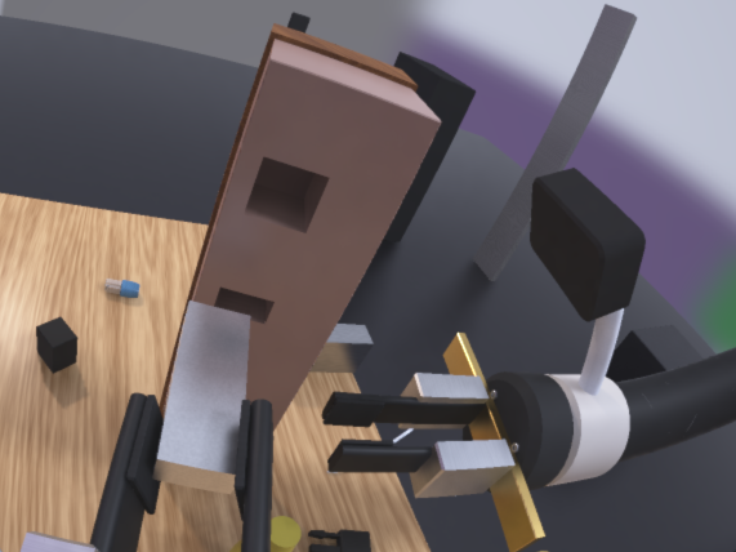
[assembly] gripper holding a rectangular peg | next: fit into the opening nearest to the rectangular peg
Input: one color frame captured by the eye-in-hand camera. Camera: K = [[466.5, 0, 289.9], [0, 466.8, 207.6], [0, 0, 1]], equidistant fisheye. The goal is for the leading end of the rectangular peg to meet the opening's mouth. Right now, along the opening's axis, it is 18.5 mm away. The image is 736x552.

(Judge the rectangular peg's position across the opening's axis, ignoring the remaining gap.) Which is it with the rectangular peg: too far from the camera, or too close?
Too close to the camera, 8.5 mm.
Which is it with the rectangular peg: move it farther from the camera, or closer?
Move it farther from the camera, 8.5 mm.
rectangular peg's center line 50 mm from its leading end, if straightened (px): x=192, y=456
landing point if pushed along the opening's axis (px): x=222, y=284
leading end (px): x=216, y=320
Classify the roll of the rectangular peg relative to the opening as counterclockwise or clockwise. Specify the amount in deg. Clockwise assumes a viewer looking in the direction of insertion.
0°
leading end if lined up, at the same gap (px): x=238, y=342
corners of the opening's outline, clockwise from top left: x=220, y=286, x=274, y=301, x=265, y=324, x=212, y=310
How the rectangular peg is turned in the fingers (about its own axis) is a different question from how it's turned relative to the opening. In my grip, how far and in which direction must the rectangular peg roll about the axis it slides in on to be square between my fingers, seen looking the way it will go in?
19° counterclockwise
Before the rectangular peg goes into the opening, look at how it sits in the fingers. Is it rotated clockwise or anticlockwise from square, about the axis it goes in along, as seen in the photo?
It's rotated clockwise from square.
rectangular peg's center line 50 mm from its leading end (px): x=197, y=457
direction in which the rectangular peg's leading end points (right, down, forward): [-0.02, -0.49, 0.87]
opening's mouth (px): x=243, y=306
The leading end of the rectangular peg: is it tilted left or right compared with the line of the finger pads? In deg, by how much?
left, 1°
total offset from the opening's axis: 0.0119 m
